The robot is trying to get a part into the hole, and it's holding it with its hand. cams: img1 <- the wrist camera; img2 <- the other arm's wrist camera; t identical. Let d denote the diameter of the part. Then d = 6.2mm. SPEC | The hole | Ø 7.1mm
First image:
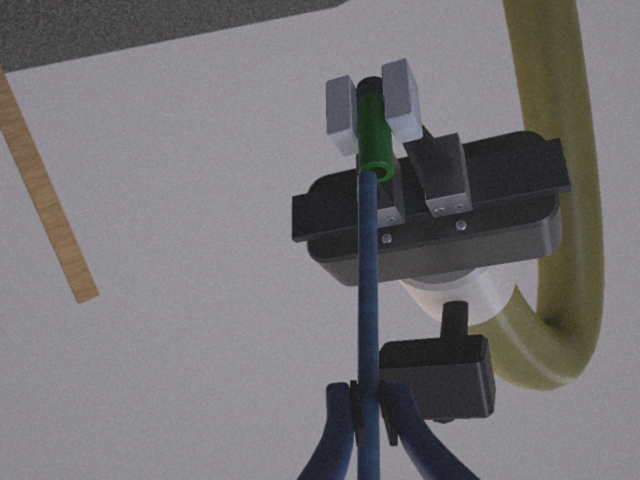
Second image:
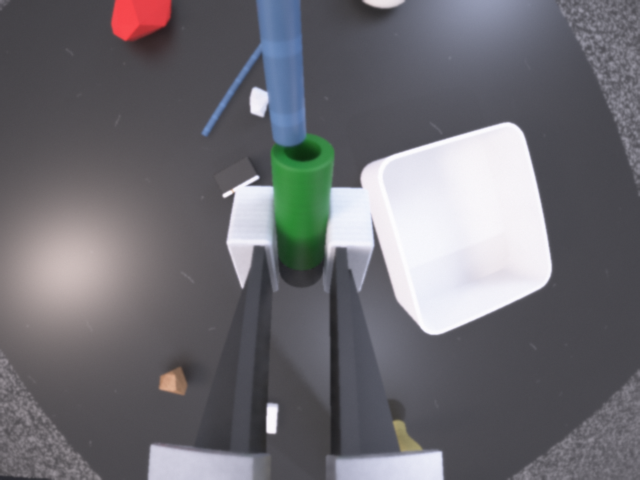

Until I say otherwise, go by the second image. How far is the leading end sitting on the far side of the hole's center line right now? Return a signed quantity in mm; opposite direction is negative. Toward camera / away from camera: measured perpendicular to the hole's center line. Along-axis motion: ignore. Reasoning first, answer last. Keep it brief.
The second image: leading end at [289, 135], hole at [302, 150]
The first image: leading end at [367, 175], hole at [376, 173]
Let g be the gap along the axis, d the offset away from the second image's camera, and s the offset to the right in the second image
s ≈ -2.5 mm
In the second image it looks 2.8 mm out along the axis: 0.8 g + 0.6 d + 0.01 s = 2.8
In the first image it looks 0.7 mm out along the axis: 0.8 g - 0.56 d - 0.19 s = 0.7
Solving: g = 1.9 mm, d = 2.2 mm
=> 2.2
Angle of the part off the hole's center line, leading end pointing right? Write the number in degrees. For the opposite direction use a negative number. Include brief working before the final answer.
Leading end at [289, 135]
20 mm back along its center line: [281, 38]
If it were straight, that would be at [289, 34]
The difference has a component of 7.9 px left
At about 6.45 px/mm, that's 7.9 / 6.45 = 1.2 mm
Its back end leans asin(1.2 / 20) = 3° that way, so its leading end points right
=> 3
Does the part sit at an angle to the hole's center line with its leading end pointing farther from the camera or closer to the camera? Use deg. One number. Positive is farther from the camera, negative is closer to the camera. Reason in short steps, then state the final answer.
If it were straight, the part would be seen about 55° from end-on
It's seen about 51° from end-on
Its back end leans 55 - 51 = 4° closer to the camera, so its leading end points farther from the camera
=> 4
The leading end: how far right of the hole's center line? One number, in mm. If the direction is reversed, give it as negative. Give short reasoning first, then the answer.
Leading end at [289, 135], hole at [302, 150]
Gap along the axis ≈ 1.8 mm
Pushed straight in, it lands at [289, 143]
Its miss has a component of 13.2 px left
Scale that way ≈ 5.3 px/mm
Offset = 13.2 / 5.3 = 2.5 mm
=> -2.5
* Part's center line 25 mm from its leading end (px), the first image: [367, 244]
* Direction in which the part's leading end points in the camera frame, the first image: [0.03, -0.91, 0.41]
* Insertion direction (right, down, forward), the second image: [-0.05, 0.64, 0.77]
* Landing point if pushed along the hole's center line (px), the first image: [367, 171]
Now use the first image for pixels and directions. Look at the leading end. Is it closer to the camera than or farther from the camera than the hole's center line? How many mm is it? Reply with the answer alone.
1.3 mm closer
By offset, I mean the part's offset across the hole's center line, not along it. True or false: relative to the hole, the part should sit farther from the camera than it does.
True
